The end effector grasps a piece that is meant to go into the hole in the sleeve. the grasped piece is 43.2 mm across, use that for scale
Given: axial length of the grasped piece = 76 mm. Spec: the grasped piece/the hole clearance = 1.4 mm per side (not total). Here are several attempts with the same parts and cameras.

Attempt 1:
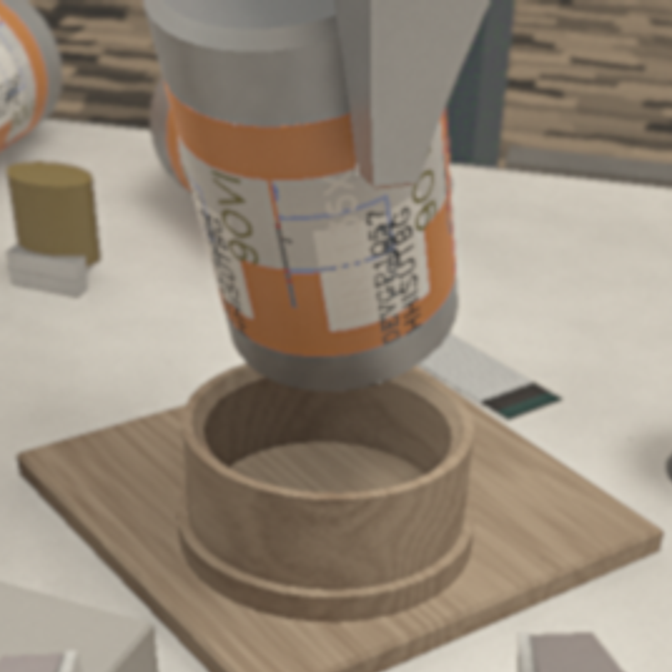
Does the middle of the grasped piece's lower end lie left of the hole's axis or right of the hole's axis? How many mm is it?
3 mm right
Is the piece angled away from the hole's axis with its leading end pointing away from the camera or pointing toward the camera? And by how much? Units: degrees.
14° away
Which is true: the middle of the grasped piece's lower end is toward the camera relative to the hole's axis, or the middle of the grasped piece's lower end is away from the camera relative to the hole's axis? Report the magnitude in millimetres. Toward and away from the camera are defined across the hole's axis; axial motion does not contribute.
17 mm away
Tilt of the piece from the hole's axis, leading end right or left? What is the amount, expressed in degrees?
9° right
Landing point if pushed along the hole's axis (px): [343, 375]

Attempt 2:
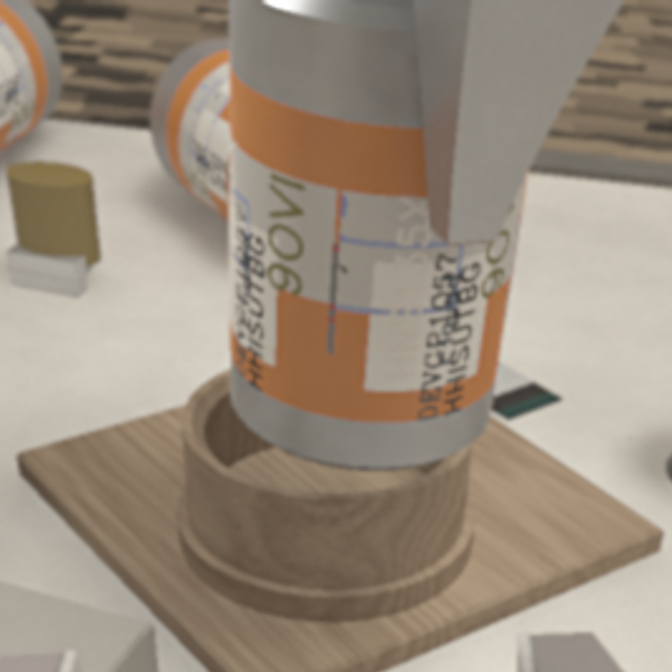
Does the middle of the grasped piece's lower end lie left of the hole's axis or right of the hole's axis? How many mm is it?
6 mm right
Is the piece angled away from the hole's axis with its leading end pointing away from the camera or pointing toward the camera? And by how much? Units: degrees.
1° away
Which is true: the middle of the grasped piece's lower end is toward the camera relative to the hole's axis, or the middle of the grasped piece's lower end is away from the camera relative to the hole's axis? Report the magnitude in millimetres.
19 mm toward
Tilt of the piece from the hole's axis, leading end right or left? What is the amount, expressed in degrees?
2° left
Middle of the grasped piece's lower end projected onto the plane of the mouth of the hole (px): [358, 474]

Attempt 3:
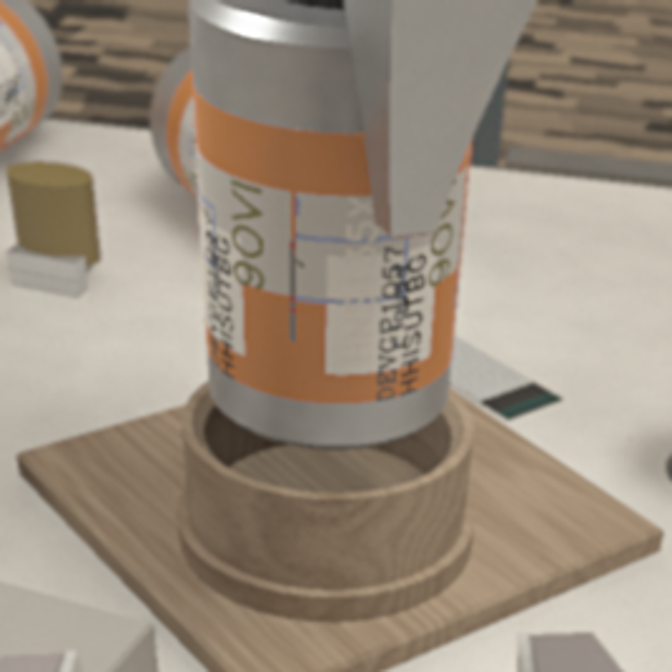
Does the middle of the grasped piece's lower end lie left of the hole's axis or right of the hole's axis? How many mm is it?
0 mm
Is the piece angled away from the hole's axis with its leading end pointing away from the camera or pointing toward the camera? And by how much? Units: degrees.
0°
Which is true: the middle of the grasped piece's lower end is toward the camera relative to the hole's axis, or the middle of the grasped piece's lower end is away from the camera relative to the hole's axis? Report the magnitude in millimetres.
0 mm
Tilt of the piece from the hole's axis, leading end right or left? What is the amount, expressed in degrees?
0°
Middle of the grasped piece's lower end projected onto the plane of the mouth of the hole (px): [328, 419]

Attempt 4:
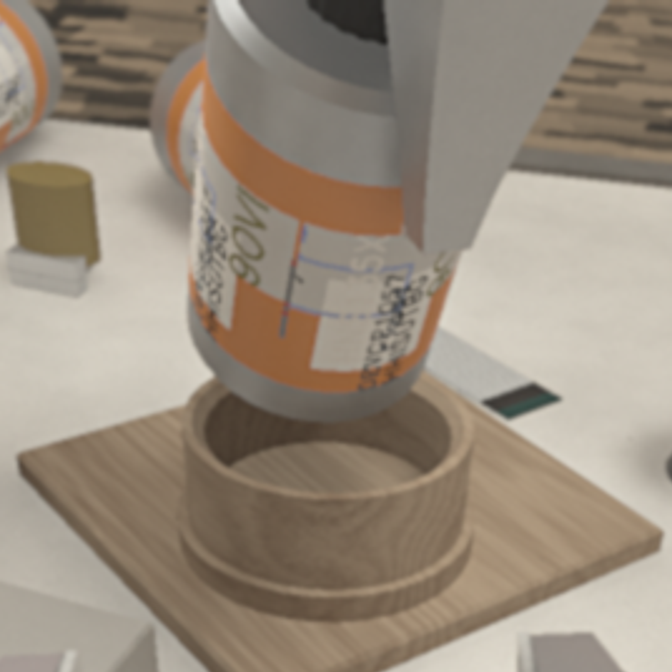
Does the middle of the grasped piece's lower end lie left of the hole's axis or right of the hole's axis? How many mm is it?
4 mm left
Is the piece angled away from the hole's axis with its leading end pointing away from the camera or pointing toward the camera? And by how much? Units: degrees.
22° away
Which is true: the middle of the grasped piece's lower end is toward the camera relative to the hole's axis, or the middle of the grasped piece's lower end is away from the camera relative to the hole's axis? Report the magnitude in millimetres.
4 mm away
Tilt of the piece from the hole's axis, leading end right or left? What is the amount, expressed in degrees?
8° left
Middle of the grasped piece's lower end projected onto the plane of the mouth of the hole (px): [307, 408]

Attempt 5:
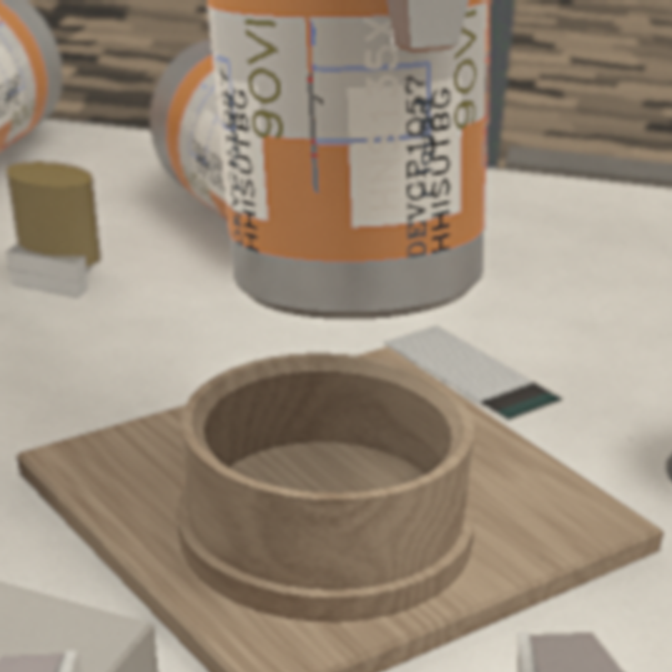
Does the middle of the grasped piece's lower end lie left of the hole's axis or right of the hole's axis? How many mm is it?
5 mm right
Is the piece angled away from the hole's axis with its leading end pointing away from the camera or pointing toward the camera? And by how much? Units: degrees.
7° toward
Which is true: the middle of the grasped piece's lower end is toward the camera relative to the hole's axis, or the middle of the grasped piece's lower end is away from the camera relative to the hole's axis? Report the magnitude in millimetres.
5 mm away
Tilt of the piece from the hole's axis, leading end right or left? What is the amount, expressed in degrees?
4° right
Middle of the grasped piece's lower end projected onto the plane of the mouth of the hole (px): [354, 407]

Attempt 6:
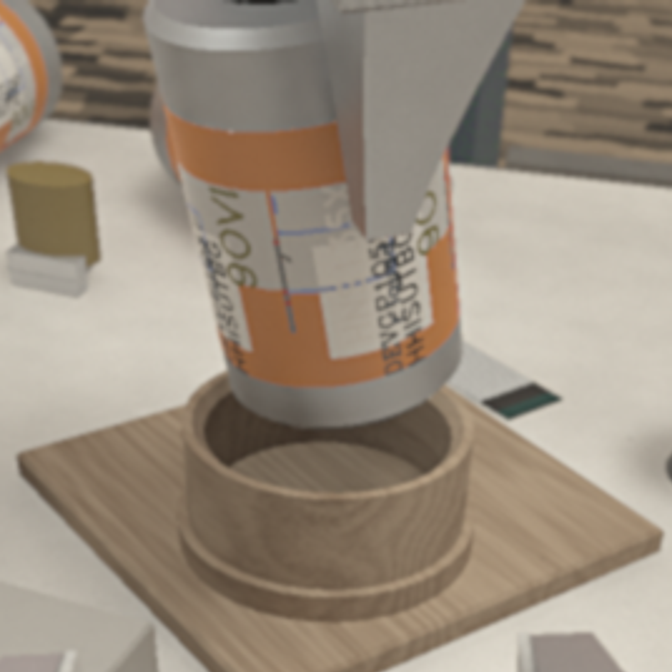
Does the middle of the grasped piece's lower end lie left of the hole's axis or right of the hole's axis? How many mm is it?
3 mm right
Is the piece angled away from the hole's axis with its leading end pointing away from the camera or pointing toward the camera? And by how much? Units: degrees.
4° away
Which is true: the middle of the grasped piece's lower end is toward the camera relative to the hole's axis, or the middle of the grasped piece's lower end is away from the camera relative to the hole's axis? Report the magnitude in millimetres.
6 mm away
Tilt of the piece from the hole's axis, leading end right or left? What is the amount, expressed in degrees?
10° right
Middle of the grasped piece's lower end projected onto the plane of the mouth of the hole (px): [345, 403]
